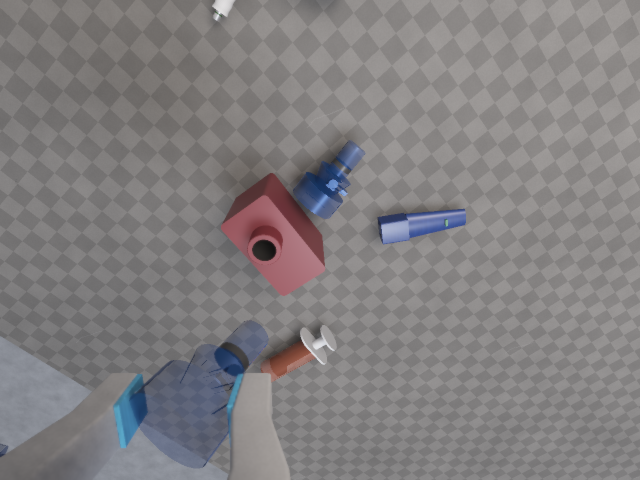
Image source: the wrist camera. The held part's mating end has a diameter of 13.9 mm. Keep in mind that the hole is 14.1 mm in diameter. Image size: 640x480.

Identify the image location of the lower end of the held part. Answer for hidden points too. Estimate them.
[254, 333]
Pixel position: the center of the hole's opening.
[264, 250]
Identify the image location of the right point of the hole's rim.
[276, 252]
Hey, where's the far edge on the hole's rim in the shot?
[262, 260]
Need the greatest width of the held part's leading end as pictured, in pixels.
31 px
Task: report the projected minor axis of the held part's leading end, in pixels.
19 px
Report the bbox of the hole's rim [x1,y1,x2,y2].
[252, 239, 276, 261]
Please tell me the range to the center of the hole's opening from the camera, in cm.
21.9 cm
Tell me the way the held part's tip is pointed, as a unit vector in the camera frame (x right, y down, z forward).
[0.43, -0.43, 0.79]
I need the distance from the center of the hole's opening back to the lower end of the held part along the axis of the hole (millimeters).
69.0 mm
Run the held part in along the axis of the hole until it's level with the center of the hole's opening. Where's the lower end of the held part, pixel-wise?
[269, 256]
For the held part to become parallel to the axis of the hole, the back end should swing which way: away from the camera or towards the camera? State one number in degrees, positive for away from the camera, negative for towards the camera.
-10
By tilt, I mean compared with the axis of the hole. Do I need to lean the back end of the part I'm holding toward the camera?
Yes.
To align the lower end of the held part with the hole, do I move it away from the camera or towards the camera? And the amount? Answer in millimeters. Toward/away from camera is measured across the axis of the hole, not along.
towards, 3.0 mm
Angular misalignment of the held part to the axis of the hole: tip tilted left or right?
right
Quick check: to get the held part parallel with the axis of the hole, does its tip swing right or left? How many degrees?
left, 26°
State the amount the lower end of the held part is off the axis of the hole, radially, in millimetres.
4.8 mm
